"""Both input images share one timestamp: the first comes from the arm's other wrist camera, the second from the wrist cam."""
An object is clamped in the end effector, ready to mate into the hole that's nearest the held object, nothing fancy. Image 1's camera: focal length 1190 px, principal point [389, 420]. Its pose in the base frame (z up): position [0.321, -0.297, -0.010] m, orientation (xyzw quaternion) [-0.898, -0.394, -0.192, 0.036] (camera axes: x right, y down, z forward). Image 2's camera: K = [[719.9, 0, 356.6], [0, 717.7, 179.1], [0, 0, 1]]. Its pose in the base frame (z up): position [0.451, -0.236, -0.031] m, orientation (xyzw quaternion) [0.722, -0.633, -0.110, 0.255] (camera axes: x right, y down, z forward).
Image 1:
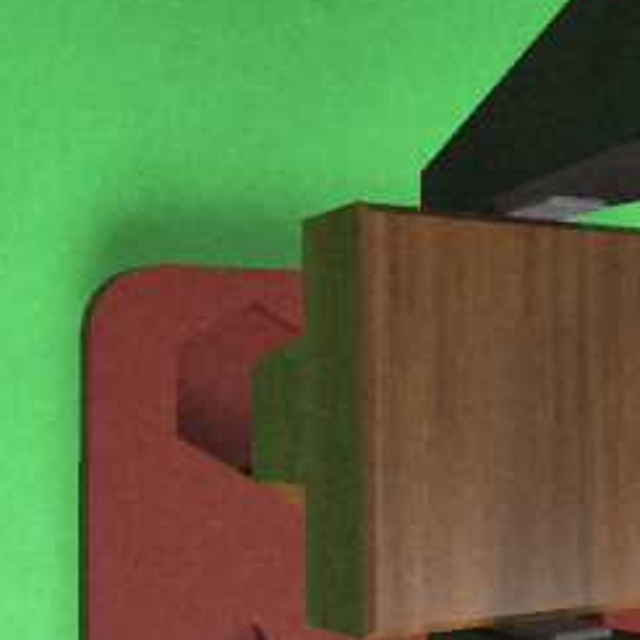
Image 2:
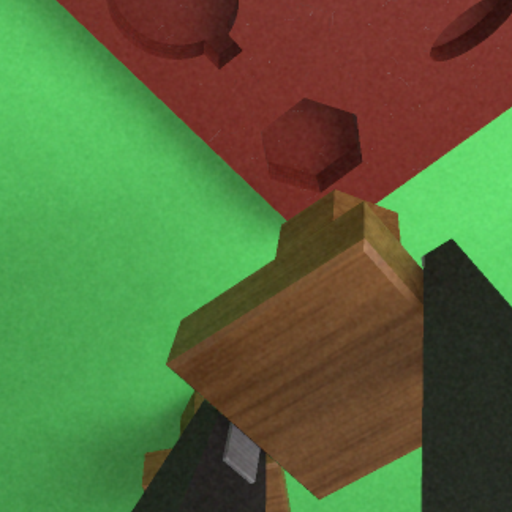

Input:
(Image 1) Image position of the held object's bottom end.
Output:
[338, 421]
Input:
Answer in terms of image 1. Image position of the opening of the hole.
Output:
[254, 390]
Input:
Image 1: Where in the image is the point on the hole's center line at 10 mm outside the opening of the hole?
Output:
[271, 394]
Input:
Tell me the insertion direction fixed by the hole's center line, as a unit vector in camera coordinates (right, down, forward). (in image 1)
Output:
[-0.37, -0.09, 0.92]
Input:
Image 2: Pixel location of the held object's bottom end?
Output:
[343, 247]
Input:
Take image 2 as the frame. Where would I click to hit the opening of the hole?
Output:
[312, 147]
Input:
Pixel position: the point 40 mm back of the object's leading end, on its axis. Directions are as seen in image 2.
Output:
[339, 381]
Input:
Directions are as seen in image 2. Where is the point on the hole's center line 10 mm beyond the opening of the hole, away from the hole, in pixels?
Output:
[317, 166]
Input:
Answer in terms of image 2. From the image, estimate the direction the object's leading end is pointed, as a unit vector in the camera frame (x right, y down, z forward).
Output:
[0.00, -0.46, 0.89]
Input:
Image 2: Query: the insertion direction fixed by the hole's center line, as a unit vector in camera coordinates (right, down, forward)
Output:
[-0.16, -0.51, 0.85]
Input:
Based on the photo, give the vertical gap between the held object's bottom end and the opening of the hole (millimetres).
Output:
44.5 mm
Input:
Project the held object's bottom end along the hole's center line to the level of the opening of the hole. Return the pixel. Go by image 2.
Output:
[318, 148]
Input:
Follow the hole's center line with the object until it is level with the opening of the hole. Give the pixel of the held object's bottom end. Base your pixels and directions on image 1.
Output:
[246, 397]
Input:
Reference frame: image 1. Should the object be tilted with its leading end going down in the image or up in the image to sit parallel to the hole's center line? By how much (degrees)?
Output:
up, 7 deg
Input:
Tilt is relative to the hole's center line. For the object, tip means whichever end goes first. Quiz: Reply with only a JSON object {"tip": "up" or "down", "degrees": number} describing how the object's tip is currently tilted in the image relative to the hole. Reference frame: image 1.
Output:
{"tip": "down", "degrees": 7}
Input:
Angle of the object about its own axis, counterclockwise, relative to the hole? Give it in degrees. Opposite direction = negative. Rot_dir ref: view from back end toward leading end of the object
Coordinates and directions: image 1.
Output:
0
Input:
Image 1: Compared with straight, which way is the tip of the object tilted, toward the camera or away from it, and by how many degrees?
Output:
Toward the camera, 7°
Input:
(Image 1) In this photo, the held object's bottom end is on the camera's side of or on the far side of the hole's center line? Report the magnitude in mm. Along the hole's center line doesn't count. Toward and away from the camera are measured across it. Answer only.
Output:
camera's side, 0.9 mm
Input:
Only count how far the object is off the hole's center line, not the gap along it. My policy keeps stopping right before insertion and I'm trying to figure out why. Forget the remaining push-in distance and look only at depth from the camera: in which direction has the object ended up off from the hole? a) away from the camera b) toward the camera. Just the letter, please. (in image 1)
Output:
b
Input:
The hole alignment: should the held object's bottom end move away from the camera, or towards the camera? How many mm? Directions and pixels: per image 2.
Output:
towards, 0.6 mm
